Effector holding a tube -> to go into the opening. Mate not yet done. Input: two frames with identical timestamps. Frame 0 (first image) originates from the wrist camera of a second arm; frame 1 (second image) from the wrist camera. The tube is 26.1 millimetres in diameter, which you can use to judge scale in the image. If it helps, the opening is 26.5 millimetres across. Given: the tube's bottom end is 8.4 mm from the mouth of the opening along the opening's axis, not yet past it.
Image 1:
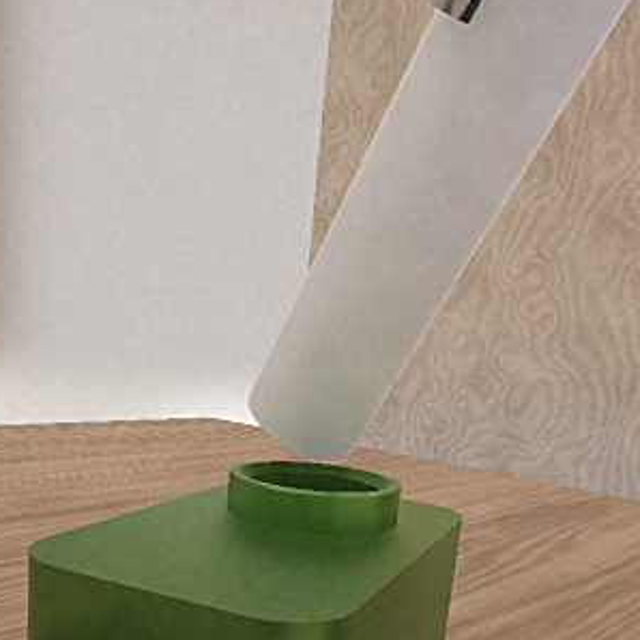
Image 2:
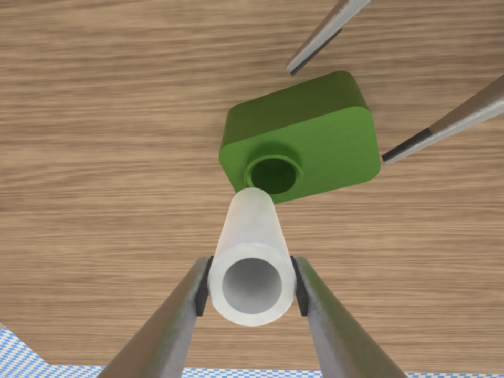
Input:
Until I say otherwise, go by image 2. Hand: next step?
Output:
Swing the tube's back end 2 deg left and 31 deg to the far side, pivoting on its tip. Shift the tube 12 mm right and 16 mm to the near side. Then guide it straight in.
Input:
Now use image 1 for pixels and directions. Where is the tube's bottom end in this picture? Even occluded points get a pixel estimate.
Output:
[302, 420]
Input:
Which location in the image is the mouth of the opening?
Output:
[314, 475]
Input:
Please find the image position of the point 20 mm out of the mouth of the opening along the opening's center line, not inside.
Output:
[324, 373]
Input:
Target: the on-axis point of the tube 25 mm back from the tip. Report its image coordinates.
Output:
[354, 324]
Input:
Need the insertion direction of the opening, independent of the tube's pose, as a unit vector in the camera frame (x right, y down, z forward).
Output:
[-0.08, 0.97, 0.23]
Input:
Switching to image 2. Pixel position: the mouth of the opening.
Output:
[273, 179]
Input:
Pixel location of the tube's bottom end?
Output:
[252, 209]
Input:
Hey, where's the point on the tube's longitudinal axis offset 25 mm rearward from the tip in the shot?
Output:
[252, 220]
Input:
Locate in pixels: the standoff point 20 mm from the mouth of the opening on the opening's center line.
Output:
[273, 203]
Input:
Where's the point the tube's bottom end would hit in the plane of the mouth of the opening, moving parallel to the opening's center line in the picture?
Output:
[252, 199]
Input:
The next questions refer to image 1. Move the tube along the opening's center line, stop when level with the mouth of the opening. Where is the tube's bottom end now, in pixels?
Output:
[298, 458]
